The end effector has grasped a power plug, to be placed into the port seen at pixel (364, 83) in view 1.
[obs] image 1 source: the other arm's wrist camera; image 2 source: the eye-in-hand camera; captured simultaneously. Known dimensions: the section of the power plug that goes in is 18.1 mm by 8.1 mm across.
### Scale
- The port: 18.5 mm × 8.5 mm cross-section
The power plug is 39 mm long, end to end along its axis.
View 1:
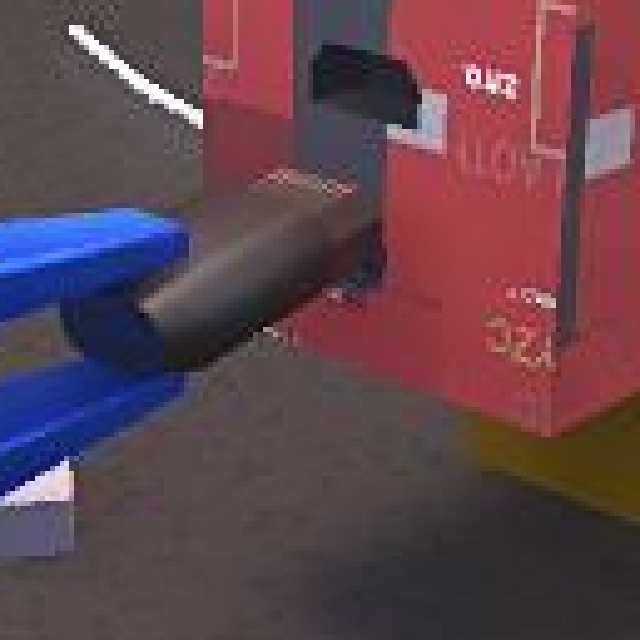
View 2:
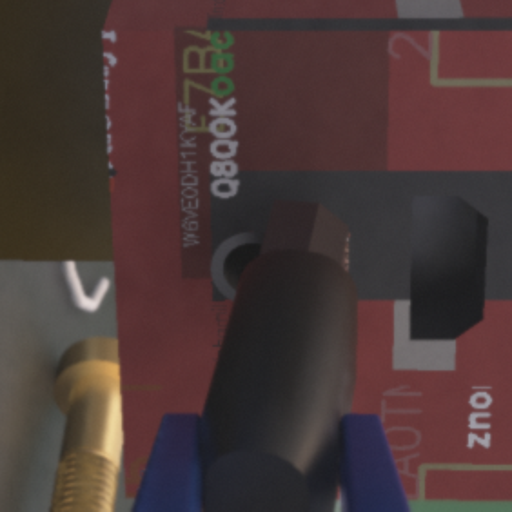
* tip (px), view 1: (324, 205)
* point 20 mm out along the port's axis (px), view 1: (249, 113)
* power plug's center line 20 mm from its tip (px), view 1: (222, 266)
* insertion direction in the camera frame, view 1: [0.66, -0.26, 0.71]
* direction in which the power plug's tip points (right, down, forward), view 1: [0.58, -0.40, 0.71]
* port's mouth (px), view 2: (448, 269)
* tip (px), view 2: (311, 271)
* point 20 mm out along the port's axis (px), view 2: (463, 364)
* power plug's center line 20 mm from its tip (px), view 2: (286, 384)
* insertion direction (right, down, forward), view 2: [0.03, -0.37, 0.93]
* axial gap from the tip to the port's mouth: 4.4 mm
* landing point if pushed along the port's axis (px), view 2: (311, 251)
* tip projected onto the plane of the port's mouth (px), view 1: (348, 198)

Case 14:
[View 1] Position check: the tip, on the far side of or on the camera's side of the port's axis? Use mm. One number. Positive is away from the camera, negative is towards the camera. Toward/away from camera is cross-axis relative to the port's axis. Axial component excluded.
8.3

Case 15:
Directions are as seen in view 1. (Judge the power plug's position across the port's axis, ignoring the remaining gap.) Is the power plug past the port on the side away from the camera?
Yes

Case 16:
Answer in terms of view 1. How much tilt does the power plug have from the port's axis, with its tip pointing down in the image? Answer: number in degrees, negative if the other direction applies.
-9

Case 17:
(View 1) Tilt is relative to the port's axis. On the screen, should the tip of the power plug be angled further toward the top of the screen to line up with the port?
No

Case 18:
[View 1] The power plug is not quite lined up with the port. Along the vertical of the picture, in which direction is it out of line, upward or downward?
Downward

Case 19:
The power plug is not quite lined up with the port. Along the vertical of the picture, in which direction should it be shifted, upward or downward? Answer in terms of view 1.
Upward

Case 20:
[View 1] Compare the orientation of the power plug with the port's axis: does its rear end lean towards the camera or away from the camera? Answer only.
towards

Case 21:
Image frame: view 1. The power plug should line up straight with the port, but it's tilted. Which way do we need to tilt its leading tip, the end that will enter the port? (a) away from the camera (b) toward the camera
b

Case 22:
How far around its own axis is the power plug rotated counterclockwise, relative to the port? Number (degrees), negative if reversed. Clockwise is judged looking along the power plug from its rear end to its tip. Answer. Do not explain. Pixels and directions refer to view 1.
-1
